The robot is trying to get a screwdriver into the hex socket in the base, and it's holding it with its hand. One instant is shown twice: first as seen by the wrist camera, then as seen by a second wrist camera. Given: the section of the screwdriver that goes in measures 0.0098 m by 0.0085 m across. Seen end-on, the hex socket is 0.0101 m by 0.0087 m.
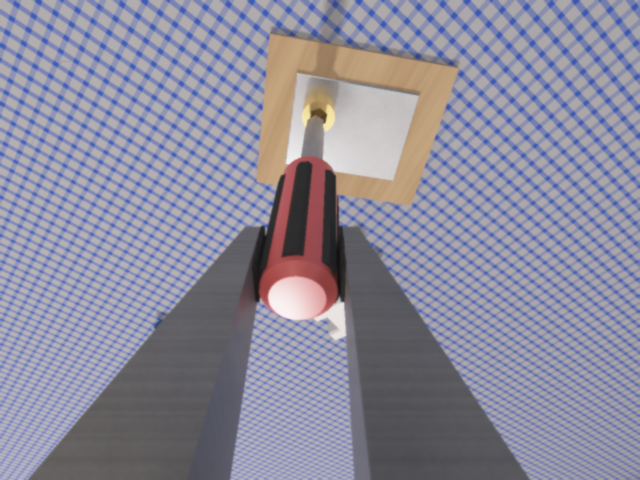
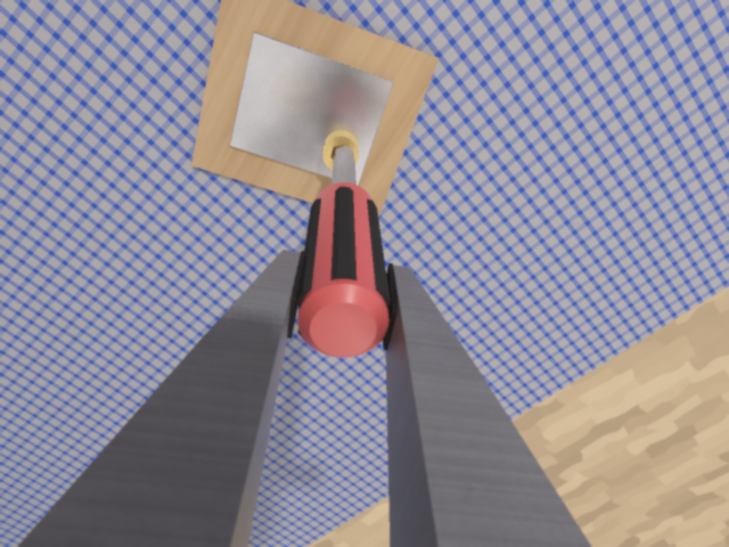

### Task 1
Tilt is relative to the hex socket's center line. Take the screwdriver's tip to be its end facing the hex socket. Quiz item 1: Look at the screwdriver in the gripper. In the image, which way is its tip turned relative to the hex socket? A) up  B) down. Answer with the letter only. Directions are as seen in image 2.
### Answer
A
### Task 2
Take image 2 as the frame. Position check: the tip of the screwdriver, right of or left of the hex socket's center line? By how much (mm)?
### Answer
right, 1.7 mm
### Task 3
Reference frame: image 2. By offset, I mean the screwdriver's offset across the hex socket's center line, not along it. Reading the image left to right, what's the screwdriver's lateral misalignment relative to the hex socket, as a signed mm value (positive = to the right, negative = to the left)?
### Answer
+1.7 mm
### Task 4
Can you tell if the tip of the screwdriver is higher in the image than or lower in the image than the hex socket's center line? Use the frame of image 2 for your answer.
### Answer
higher
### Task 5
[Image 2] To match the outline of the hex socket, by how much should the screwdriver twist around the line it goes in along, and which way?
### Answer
Clockwise, 10°.
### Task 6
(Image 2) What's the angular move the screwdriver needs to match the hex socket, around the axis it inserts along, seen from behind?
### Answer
10 degrees clockwise
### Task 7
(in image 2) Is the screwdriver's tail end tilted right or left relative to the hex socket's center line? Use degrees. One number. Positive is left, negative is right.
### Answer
0
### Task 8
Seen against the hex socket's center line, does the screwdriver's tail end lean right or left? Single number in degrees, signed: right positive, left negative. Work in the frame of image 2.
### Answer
0
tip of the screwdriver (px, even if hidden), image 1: (315, 124)
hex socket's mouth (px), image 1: (318, 117)
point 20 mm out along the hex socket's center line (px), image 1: (317, 132)
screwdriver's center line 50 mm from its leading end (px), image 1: (311, 165)
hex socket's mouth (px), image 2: (340, 154)
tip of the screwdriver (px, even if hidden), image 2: (344, 155)
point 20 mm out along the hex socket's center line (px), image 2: (340, 166)
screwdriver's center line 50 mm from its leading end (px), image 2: (344, 196)
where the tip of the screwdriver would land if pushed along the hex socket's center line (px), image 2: (344, 152)
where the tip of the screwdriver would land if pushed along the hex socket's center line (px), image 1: (315, 119)
